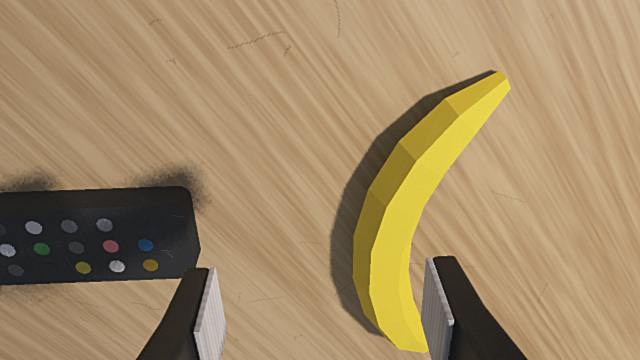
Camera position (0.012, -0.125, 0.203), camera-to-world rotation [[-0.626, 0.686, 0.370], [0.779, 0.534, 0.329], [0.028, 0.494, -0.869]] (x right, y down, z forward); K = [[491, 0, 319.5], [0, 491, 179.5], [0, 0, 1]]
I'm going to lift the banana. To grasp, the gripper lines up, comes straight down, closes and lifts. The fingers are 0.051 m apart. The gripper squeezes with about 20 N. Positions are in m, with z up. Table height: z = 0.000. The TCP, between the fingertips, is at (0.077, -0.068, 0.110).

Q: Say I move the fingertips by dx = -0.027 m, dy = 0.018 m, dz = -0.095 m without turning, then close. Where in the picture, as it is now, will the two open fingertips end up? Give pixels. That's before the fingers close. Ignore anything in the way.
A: (328, 118) and (451, 113)

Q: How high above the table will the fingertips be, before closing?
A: 0.015 m

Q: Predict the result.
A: A finger hits the banana on the way in.

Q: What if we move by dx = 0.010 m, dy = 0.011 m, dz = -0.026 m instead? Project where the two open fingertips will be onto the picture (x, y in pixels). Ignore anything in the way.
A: (245, 275) and (407, 268)

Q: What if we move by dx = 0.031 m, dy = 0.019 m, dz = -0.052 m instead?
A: (238, 272) and (372, 266)

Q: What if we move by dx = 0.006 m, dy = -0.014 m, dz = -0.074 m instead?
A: (209, 153) and (344, 147)
